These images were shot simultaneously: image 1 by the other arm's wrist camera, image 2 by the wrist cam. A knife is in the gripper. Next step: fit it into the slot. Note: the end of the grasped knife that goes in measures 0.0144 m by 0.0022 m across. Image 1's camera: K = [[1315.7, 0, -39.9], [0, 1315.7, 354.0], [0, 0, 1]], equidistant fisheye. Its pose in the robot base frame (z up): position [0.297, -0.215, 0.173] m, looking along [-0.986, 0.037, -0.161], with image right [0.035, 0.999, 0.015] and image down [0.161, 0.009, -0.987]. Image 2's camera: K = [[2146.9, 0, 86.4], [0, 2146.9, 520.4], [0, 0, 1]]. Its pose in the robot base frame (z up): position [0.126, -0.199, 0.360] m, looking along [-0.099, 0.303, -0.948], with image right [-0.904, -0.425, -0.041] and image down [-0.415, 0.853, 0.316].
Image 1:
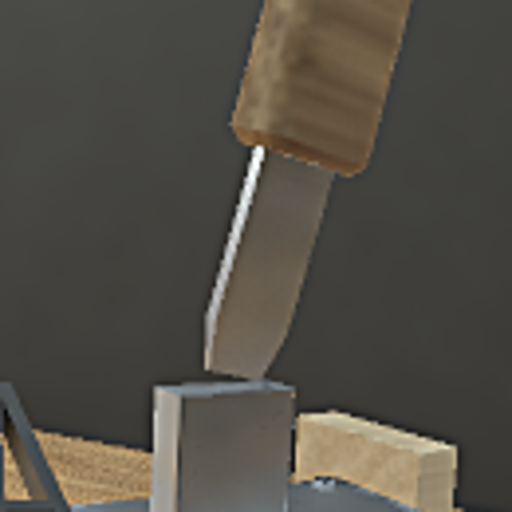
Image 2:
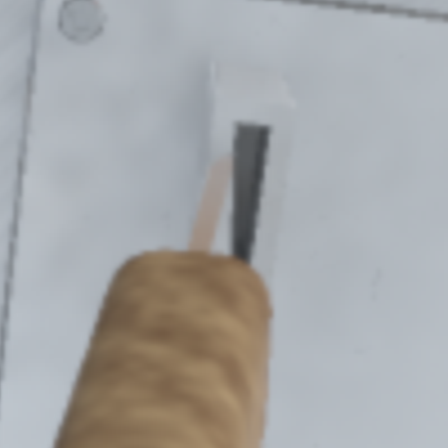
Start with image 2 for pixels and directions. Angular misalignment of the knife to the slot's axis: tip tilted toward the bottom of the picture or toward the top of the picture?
Up
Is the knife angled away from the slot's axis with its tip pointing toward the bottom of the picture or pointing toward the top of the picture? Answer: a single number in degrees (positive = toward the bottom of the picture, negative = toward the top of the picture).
-13
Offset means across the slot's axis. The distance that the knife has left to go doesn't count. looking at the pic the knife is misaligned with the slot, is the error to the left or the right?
to the left
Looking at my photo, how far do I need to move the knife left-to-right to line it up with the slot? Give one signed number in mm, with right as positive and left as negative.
+2 mm
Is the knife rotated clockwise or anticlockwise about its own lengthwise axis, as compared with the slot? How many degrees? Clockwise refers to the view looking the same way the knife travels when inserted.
5° anticlockwise
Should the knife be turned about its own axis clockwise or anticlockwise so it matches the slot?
Clockwise
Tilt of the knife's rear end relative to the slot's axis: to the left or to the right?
Left
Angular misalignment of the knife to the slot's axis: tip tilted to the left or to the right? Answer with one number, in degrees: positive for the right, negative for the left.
7
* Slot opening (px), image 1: [226, 387]
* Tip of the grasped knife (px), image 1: [232, 374]
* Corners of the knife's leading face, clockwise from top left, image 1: [204, 368], [256, 379], [260, 381], [208, 370]
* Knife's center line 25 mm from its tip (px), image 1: [279, 216]
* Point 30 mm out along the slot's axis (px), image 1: [234, 191]
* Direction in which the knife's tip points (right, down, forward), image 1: [-0.26, 0.95, 0.16]
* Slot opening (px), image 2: [242, 200]
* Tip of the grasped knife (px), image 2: [227, 202]
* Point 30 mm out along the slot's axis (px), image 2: [252, 257]
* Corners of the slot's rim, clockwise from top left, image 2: [236, 121], [271, 126], [249, 277], [215, 272]
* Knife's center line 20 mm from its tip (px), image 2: [206, 284]
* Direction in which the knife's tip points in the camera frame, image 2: [0.15, -0.51, 0.84]
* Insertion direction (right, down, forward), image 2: [0.04, -0.32, 0.95]
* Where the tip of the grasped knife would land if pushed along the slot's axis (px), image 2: [226, 198]
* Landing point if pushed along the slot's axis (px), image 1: [232, 389]
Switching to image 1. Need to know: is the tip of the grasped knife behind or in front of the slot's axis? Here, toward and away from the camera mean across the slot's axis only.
In front
